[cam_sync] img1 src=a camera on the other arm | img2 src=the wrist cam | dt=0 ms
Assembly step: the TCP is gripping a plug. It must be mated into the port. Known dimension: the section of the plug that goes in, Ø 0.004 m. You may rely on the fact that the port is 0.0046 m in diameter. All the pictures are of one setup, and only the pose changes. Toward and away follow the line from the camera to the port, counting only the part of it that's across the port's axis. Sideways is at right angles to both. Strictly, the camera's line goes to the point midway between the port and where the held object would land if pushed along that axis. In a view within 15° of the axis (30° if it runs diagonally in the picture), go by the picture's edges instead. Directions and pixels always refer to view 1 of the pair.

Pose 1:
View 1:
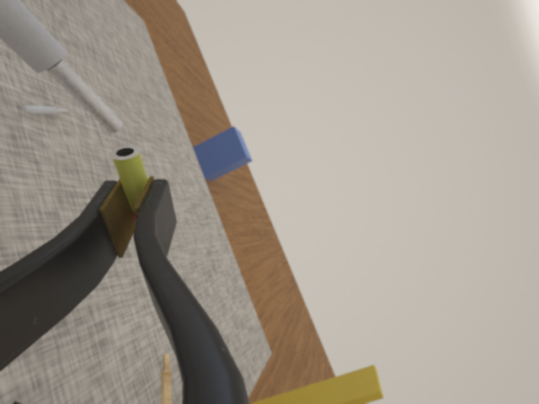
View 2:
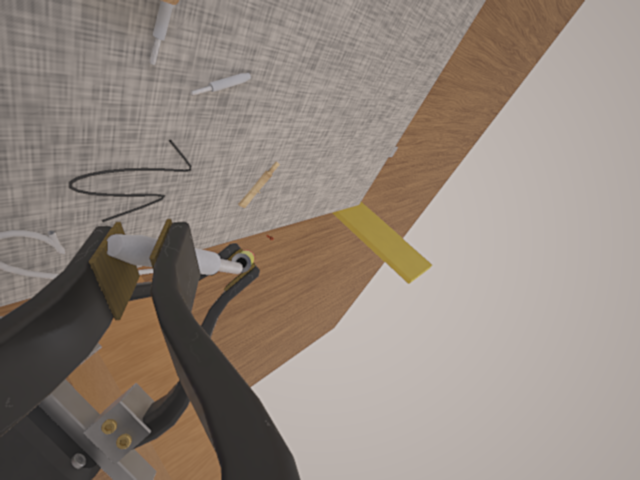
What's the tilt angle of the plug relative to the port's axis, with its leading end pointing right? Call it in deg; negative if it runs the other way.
25
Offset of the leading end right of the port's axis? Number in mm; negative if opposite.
0
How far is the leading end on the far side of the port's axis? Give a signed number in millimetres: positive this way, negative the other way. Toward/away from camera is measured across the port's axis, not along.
-1
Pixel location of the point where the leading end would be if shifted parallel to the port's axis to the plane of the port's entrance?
(126, 154)

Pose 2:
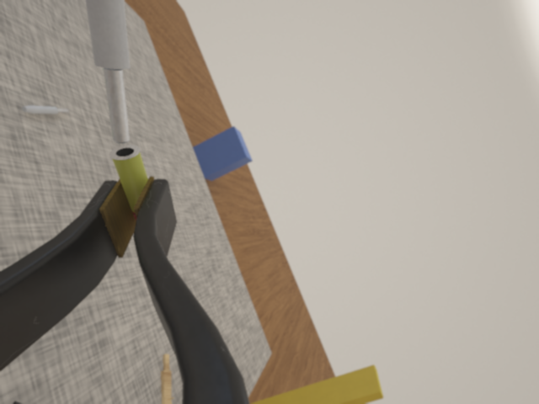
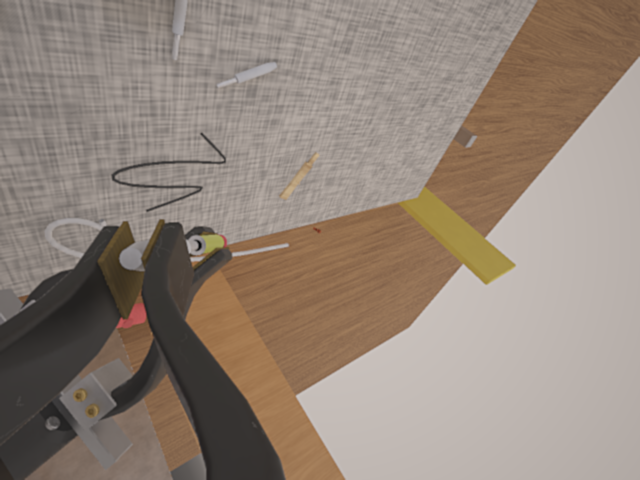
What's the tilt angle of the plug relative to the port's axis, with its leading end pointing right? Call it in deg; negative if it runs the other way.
-11
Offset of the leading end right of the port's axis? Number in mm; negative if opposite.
0
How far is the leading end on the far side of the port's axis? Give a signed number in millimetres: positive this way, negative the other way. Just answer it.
0
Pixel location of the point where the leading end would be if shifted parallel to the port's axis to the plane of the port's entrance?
(125, 152)

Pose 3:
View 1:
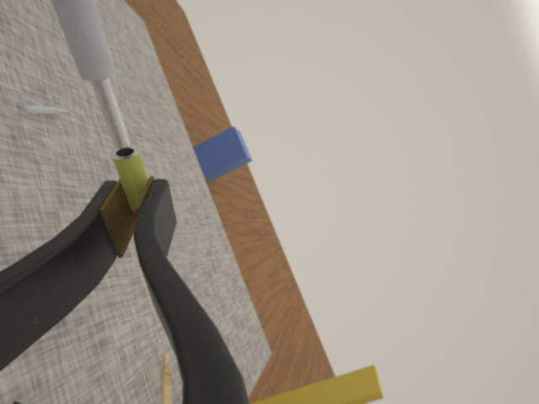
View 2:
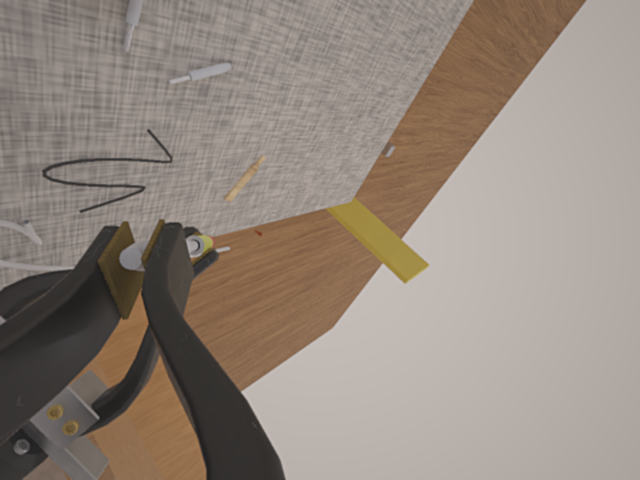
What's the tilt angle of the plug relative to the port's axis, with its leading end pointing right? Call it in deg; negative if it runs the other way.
0
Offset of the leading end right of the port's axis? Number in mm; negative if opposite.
0
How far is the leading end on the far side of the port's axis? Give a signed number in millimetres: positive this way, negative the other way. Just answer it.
0
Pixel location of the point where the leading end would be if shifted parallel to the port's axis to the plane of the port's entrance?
(125, 152)

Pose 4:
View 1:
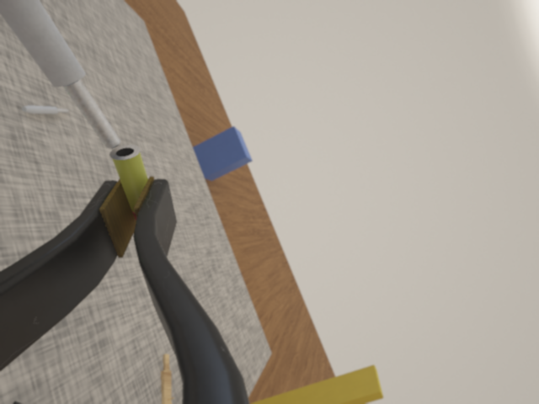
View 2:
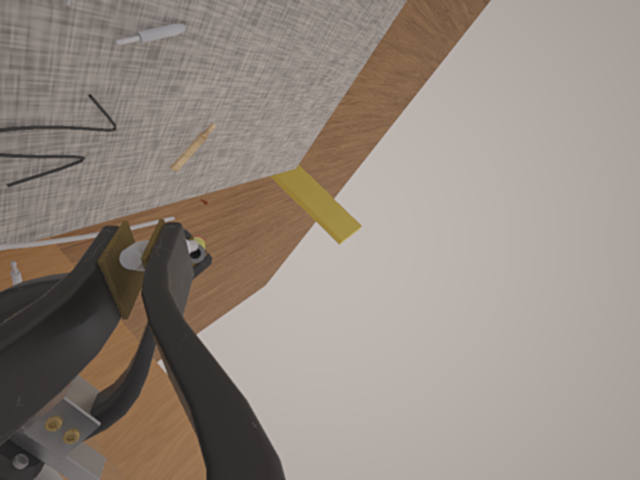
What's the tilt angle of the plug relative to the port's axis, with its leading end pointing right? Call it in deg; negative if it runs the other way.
13
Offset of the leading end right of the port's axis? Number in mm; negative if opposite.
-2
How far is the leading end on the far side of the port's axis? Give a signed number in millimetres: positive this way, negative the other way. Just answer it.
3
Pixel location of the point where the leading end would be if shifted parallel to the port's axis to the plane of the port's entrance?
(115, 149)

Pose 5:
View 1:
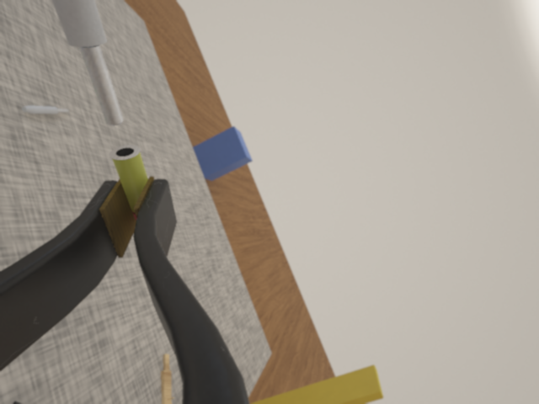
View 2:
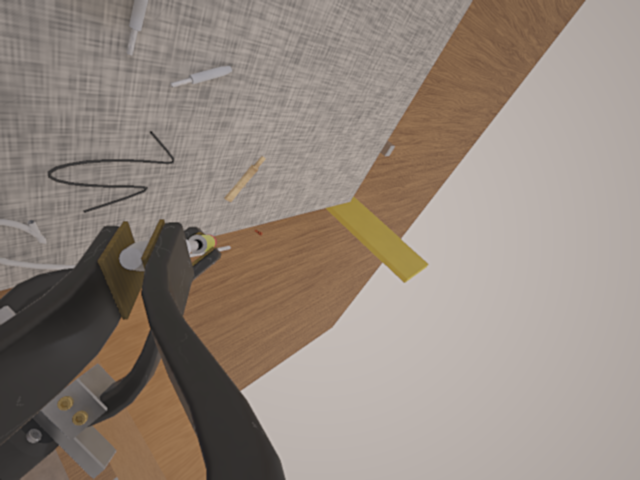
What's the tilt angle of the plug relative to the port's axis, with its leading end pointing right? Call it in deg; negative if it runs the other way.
0
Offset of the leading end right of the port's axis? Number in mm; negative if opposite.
0
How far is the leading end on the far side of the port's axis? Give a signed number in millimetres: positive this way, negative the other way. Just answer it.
0
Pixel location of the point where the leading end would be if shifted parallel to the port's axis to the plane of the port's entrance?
(125, 151)
